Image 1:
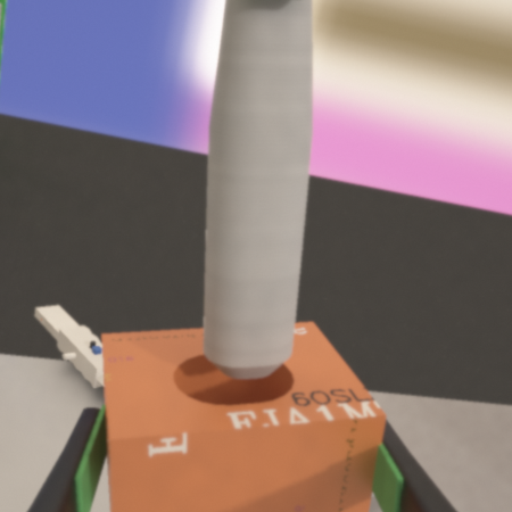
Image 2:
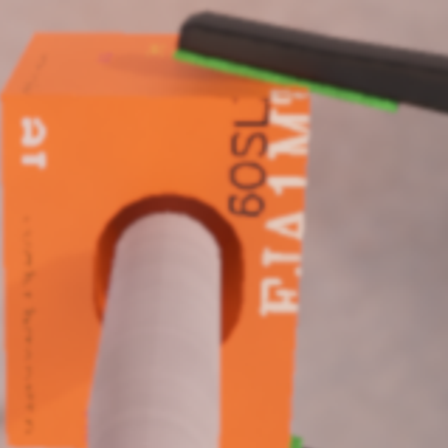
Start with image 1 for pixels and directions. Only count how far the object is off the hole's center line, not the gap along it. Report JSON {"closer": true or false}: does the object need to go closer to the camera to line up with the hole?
{"closer": true}
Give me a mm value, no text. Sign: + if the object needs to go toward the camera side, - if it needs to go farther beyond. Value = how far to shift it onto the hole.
0.7
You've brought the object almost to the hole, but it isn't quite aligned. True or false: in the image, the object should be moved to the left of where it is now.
True
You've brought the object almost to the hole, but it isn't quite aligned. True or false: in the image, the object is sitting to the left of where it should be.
False
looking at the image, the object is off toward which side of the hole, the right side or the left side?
the right side
